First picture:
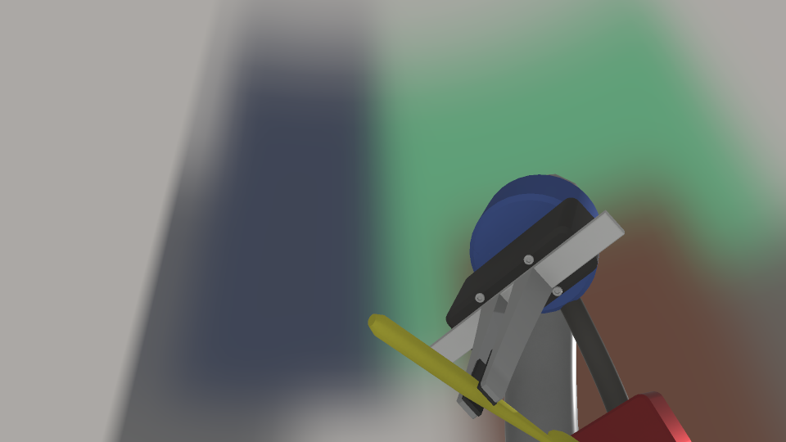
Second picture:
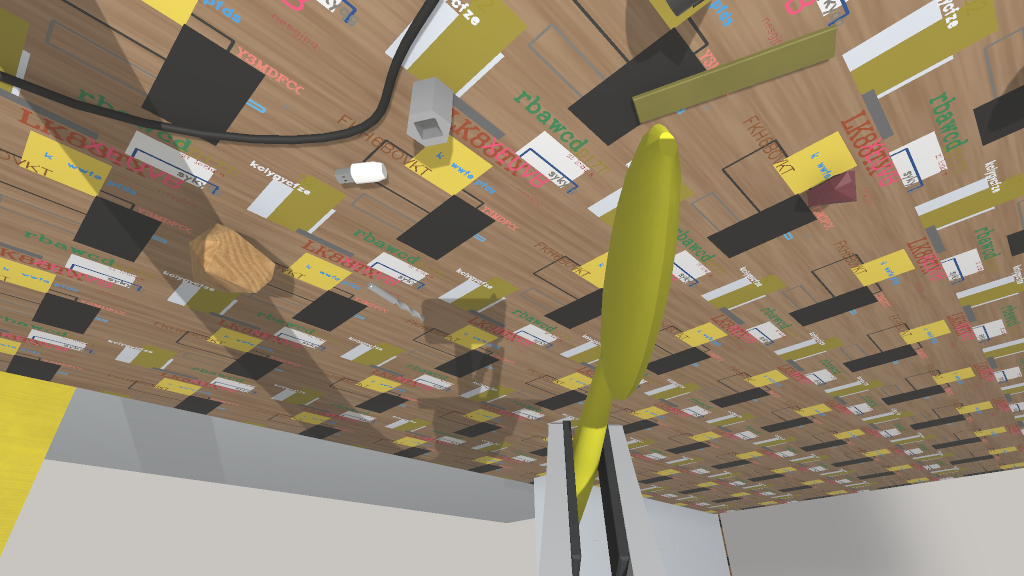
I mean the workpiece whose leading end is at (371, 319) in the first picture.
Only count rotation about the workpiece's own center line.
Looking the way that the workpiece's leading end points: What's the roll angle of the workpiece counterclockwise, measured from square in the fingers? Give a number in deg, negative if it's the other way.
-3

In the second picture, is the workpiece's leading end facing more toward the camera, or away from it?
Away
